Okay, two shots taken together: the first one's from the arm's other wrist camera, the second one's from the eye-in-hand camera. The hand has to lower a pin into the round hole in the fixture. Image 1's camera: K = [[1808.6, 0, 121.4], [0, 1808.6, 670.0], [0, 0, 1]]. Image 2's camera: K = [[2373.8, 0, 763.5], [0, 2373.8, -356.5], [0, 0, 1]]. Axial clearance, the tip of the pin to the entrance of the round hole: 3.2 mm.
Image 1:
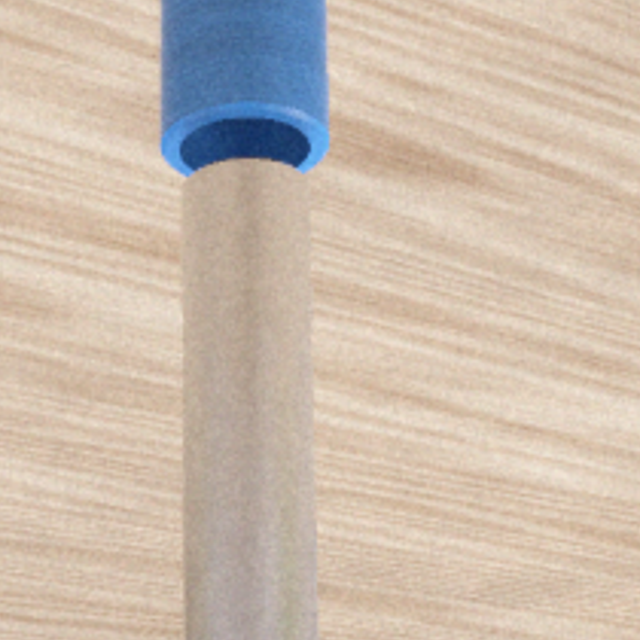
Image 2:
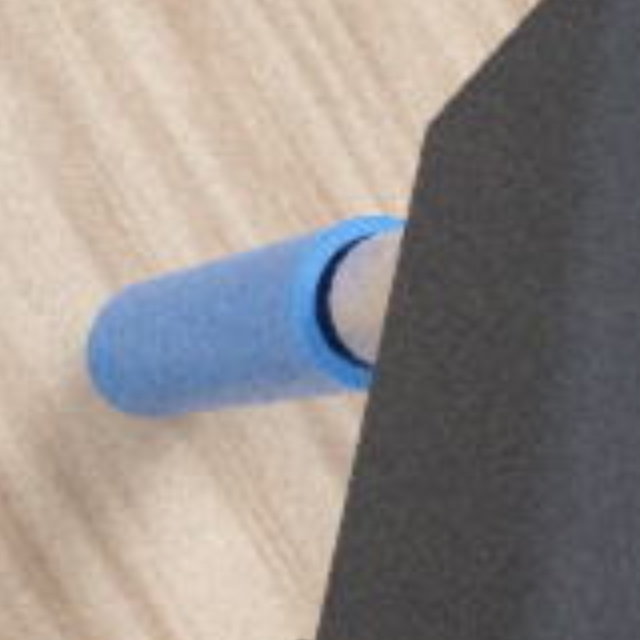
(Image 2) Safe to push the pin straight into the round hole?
Yes. It's lined up and straight, so slide it straight in.
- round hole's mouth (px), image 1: (244, 150)
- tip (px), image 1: (245, 184)
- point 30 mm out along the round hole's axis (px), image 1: (249, 486)
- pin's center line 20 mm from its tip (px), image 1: (248, 407)
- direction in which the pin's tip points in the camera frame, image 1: [0.00, -0.98, 0.21]
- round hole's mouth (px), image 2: (376, 301)
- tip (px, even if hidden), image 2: (389, 299)
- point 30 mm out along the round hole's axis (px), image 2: (521, 271)
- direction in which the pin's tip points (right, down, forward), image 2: [-0.49, 0.30, 0.82]
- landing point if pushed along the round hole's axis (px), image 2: (376, 302)
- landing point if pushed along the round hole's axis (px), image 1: (245, 149)
